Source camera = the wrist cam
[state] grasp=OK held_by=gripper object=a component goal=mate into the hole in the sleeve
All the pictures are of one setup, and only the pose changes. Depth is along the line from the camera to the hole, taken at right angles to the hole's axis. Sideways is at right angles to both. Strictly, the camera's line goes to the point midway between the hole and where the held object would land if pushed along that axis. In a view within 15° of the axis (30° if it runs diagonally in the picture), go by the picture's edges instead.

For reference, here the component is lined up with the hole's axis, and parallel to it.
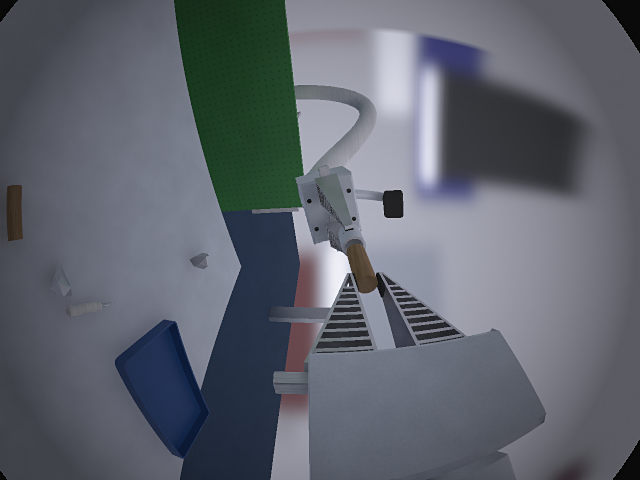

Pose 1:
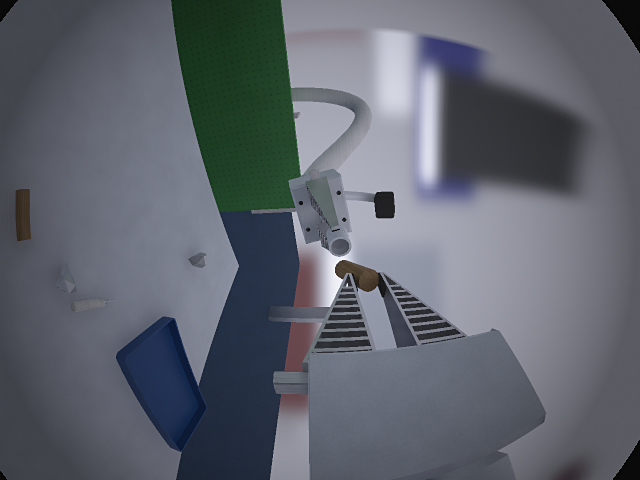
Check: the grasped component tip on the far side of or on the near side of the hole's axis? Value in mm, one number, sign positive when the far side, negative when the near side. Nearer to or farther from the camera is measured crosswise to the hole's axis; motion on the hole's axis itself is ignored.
+6.5
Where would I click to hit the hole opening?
[340, 246]
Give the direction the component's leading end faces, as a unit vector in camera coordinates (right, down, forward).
[-0.28, -0.09, 0.96]

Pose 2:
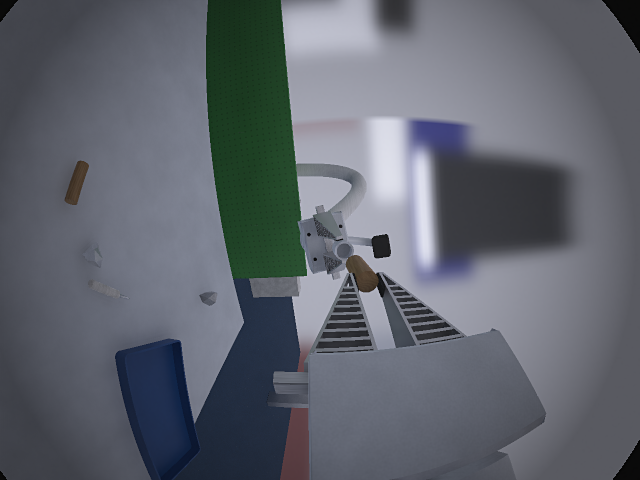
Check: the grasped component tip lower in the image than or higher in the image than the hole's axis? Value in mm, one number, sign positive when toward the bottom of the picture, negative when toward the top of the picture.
+1.8
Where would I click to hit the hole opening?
[344, 251]
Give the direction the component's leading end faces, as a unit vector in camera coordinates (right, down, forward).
[-0.02, -0.21, 0.98]

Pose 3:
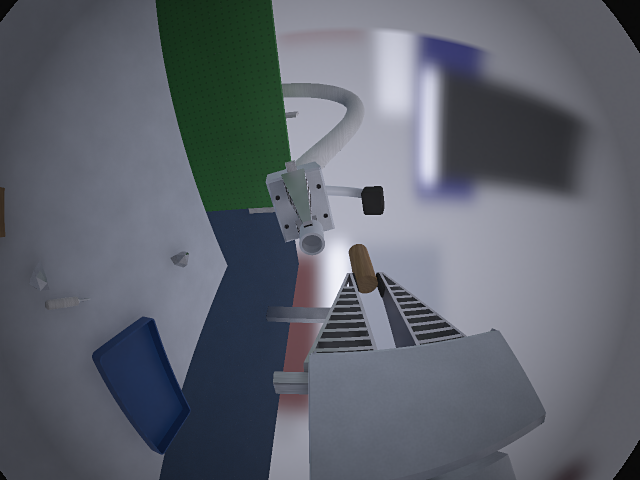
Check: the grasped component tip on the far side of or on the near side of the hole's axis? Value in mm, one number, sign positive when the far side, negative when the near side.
+13.6
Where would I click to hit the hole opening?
[312, 244]
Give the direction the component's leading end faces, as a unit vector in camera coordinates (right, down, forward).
[0.03, -0.50, 0.87]
